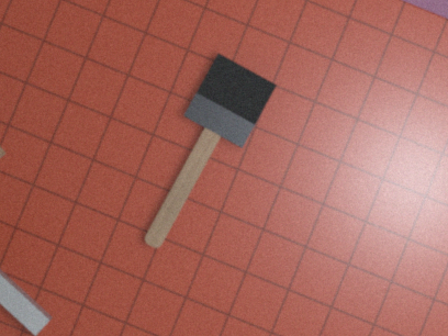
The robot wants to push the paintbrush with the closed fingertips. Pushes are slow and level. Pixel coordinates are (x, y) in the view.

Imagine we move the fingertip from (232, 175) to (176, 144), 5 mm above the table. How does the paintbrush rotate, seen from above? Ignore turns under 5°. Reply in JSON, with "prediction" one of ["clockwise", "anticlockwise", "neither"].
{"prediction": "clockwise"}
